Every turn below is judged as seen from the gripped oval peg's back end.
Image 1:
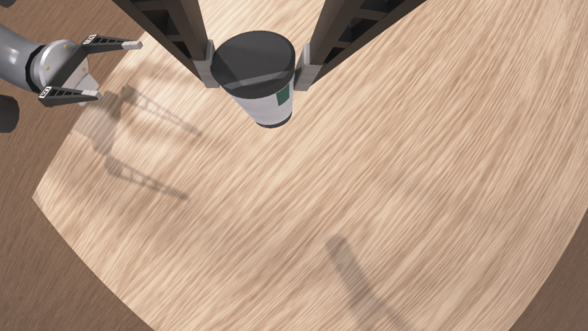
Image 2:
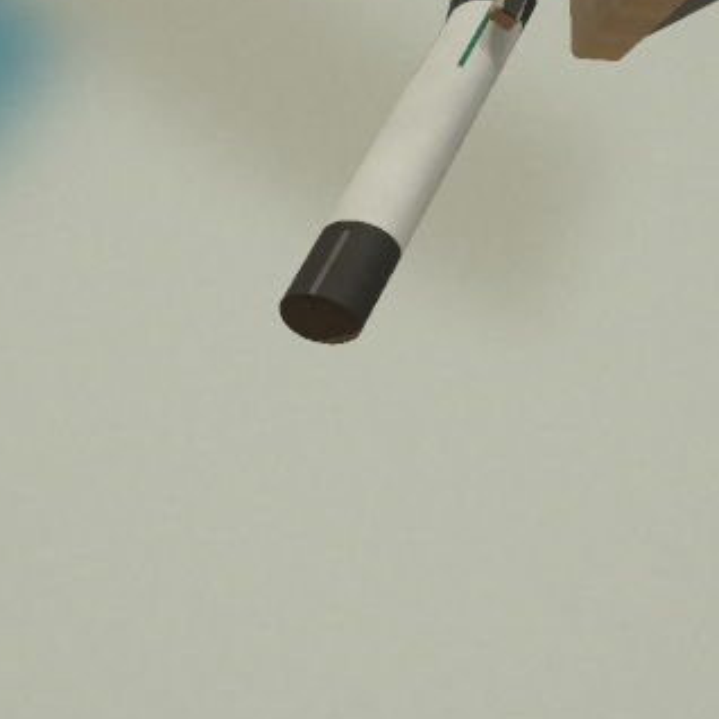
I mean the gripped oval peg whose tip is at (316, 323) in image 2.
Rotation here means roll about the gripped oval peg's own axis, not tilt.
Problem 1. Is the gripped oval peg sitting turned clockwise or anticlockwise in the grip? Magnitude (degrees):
13.3° anticlockwise
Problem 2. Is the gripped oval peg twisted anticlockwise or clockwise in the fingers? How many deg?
13.3° anticlockwise
